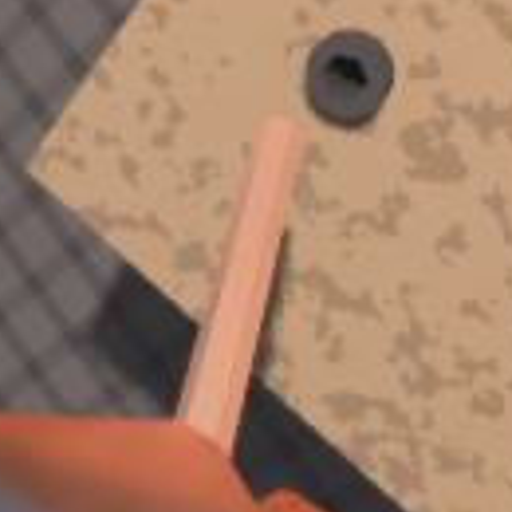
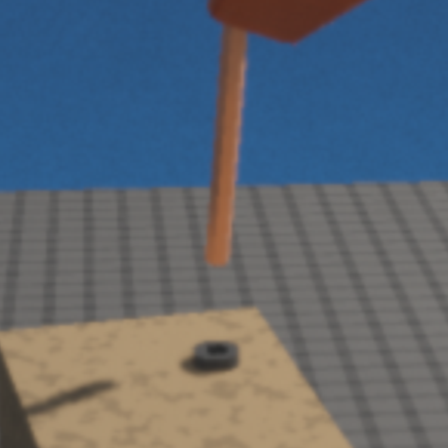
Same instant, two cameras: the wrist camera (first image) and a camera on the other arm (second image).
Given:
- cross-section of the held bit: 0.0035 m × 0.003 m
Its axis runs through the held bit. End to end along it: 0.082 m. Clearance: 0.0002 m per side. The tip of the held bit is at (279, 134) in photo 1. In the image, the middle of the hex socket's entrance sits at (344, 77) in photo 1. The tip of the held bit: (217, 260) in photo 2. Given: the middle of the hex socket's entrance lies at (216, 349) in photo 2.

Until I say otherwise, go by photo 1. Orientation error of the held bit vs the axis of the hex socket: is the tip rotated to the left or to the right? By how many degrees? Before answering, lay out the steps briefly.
Tip at (279, 134)
30 mm back along its center line: (207, 413)
If it were straight, that would be at (84, 305)
The difference has a component of 118.0 px to the right
At about 16.47 px/mm, that's 118.0 / 16.47 = 7.2 mm
Its back end leans asin(7.2 / 30) = 14° that way, so its tip points to the left
Answer: left, 14 degrees
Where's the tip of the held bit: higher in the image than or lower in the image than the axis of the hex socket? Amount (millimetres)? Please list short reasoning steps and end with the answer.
Tip at (279, 134), hex socket at (344, 77)
Gap along the axis ≈ 14.2 mm
Pushed straight in, it lands at (344, 77)
Its miss has a component of 0.6 px toward the bottom of the picture
Scale that way ≈ 11.82 px/mm
Offset = 0.6 / 11.82 = 0.1 mm
Answer: lower, 0.1 mm
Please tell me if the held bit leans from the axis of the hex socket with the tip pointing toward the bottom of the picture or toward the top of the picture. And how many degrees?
up, 11 degrees
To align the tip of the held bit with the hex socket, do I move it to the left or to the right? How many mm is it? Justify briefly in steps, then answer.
Tip at (279, 134), hex socket at (344, 77)
Gap along the axis ≈ 14.2 mm
Pushed straight in, it lands at (344, 77)
Its miss has a component of 0.1 px to the right
Scale that way ≈ 12.11 px/mm
Offset = 0.1 / 12.11 = 0.0 mm
Answer: 0.0 mm
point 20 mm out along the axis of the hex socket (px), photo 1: (248, 161)
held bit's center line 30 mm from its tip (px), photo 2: (230, 88)
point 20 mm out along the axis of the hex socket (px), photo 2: (217, 222)
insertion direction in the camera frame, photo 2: [-0.05, 0.92, 0.40]
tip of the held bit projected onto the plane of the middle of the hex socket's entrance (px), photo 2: (216, 349)
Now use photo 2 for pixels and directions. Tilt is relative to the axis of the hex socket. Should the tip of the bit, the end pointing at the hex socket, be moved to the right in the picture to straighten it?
Yes
